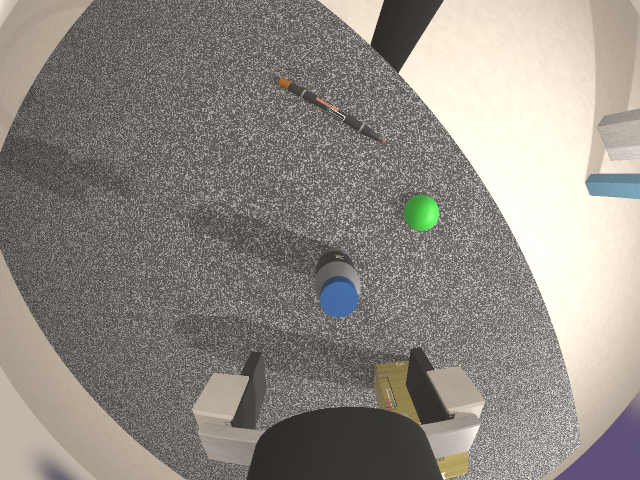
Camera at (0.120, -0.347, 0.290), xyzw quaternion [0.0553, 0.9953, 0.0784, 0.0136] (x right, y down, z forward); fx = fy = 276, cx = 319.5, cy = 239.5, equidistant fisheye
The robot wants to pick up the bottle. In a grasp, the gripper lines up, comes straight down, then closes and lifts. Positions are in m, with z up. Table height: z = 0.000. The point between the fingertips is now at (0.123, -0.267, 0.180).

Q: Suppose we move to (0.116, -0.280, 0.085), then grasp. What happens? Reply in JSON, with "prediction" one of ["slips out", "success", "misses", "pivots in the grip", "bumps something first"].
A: {"prediction": "success"}

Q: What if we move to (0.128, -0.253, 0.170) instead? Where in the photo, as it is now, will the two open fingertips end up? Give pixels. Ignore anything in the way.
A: (264, 378) and (393, 376)

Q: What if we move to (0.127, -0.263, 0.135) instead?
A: (273, 334) and (382, 332)

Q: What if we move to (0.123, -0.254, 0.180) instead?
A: (269, 389) and (406, 385)

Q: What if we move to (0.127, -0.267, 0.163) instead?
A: (262, 352) and (391, 350)
